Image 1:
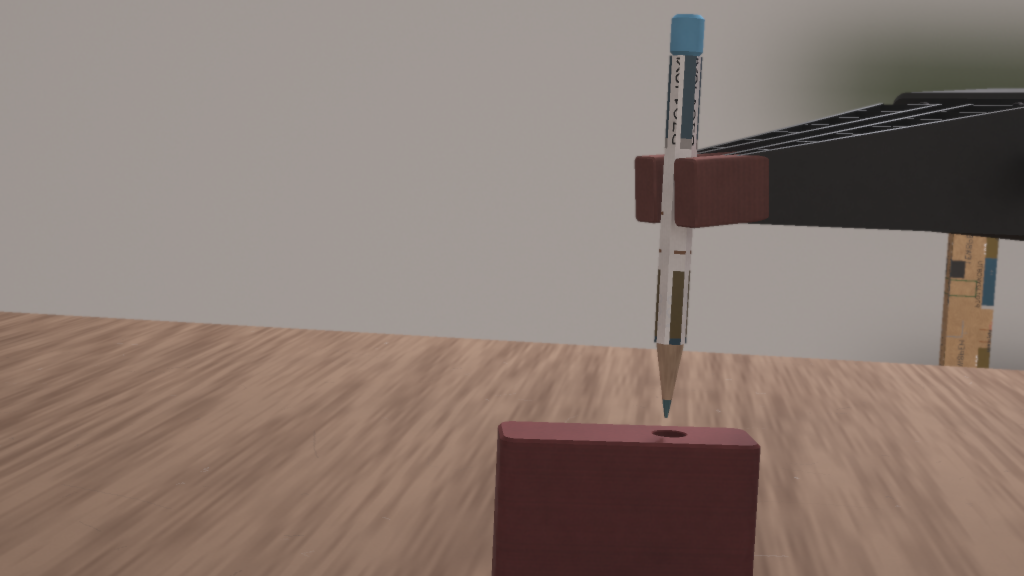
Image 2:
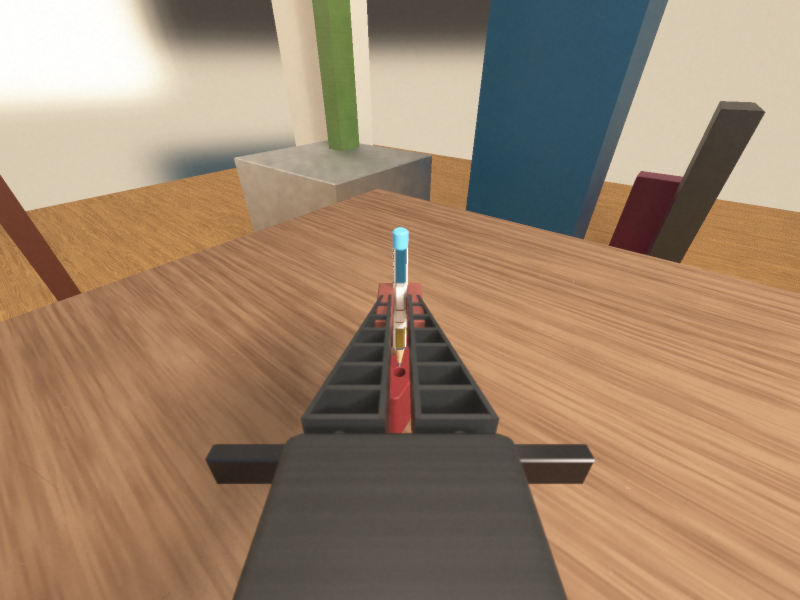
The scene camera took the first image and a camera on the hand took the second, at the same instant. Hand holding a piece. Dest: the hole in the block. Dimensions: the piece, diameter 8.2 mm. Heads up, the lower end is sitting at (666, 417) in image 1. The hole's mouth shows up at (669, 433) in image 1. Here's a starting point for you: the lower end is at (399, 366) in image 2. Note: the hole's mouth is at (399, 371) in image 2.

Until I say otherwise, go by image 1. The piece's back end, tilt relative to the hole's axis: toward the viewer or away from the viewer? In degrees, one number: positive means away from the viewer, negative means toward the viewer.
1
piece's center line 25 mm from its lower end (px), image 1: (671, 319)
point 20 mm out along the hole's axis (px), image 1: (673, 355)
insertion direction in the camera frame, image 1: [-0.04, 0.99, 0.11]
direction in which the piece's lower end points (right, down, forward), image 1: [-0.05, 0.99, 0.10]
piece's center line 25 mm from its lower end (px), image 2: (399, 339)
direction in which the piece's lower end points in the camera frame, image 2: [-0.01, 0.81, 0.58]
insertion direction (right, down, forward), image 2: [0.00, 0.82, 0.58]
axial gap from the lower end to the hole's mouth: 4.1 mm
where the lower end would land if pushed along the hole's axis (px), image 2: (399, 370)
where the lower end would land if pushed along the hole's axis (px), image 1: (665, 433)
